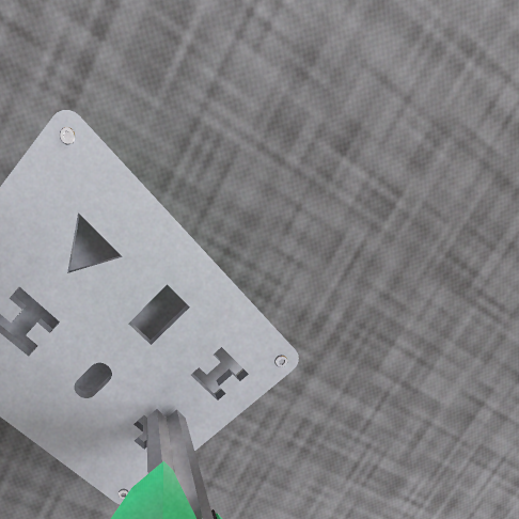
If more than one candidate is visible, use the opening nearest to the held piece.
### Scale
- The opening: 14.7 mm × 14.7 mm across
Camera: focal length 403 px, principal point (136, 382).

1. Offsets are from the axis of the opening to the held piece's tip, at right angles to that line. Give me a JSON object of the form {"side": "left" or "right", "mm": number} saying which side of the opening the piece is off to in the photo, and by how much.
{"side": "right", "mm": 4.4}
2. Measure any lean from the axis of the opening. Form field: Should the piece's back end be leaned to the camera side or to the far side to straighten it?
The back end should be leaned 8° to the far side.
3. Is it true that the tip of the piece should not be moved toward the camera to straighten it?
No
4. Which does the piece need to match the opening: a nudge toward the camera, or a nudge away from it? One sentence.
It needs a nudge away from the camera.
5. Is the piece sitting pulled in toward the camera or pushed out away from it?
Pulled in toward the camera, 2.9 mm.
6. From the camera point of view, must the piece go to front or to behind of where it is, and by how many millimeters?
To behind, 2.9 mm
